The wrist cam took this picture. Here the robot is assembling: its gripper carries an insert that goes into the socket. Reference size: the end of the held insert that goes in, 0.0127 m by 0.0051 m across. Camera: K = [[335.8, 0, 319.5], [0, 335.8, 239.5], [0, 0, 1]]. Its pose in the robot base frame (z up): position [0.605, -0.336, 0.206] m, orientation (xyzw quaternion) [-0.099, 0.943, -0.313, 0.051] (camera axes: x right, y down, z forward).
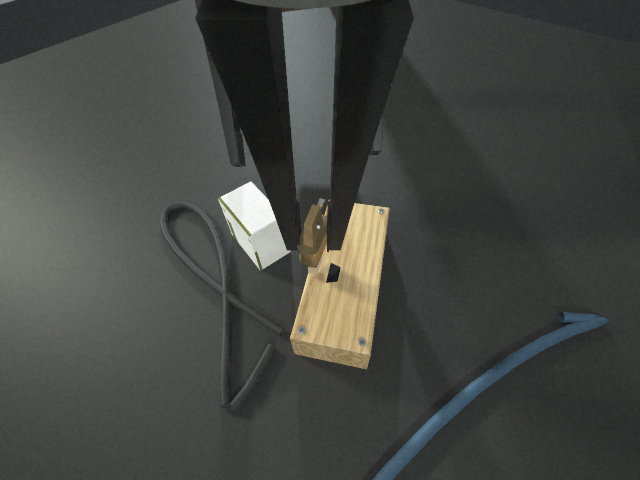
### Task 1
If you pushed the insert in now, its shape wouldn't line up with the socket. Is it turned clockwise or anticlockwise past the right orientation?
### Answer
It's turned clockwise past it.
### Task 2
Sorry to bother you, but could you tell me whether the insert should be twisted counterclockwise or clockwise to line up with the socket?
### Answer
Counterclockwise
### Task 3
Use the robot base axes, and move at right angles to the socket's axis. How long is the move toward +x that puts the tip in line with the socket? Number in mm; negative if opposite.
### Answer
-11.7
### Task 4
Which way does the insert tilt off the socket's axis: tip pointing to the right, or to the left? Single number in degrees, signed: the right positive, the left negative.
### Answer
-1
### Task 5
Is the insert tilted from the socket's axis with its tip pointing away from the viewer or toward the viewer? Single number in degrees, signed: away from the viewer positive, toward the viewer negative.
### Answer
10
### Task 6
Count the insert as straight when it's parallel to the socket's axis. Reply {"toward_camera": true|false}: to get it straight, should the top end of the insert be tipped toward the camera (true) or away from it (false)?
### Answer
{"toward_camera": false}
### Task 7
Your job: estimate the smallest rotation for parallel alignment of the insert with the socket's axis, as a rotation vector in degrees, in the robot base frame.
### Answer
[9, 3, 0]
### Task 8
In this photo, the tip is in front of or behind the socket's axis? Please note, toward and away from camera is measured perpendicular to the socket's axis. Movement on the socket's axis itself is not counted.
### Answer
Behind
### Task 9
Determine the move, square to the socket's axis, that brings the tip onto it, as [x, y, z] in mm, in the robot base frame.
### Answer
[-11.7, 1.2, 0.0]
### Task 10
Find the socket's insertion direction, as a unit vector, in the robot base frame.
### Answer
[0.00, 0.00, -1.00]
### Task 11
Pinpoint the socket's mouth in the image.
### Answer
[333, 273]
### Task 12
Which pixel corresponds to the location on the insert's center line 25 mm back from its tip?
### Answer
[314, 248]
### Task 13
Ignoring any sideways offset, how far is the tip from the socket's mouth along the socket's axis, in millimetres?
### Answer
2.7 mm
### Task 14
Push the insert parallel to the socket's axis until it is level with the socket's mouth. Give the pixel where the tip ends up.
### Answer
[316, 268]
